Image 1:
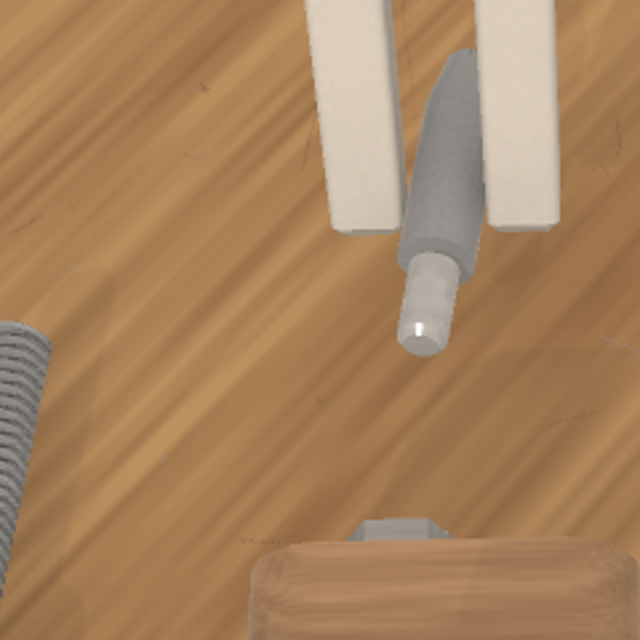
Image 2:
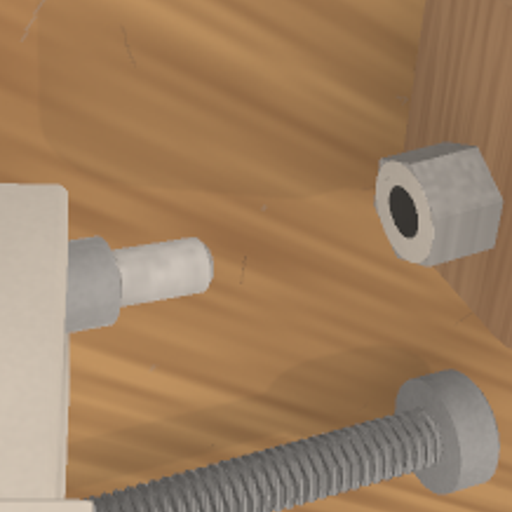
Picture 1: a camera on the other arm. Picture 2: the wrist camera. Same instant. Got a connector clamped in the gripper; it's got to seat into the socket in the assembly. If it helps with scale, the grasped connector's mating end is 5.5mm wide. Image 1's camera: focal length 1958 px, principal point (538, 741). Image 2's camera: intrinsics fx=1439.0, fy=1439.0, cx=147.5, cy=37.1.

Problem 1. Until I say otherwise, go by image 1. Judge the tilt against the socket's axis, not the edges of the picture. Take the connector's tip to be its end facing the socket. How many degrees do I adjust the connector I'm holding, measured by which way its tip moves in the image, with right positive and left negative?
7°
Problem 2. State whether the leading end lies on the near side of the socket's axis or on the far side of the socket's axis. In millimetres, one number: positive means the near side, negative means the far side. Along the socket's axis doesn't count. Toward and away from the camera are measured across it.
1.3
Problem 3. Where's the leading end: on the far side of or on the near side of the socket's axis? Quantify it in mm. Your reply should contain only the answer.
Near side, 1.3 mm
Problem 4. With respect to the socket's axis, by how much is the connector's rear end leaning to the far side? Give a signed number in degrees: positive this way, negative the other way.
-1
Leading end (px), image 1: (420, 345)
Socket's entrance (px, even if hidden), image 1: (401, 546)
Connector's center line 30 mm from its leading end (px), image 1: (460, 126)
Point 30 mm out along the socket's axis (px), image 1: (408, 306)
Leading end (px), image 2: (205, 263)
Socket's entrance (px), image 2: (403, 212)
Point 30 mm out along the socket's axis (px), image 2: (143, 283)
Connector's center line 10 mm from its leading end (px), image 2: (112, 279)
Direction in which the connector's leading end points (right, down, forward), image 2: [0.91, -0.09, 0.41]
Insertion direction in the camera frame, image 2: [0.92, -0.19, 0.34]
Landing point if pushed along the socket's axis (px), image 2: (411, 206)
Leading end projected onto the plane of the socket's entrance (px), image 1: (416, 540)
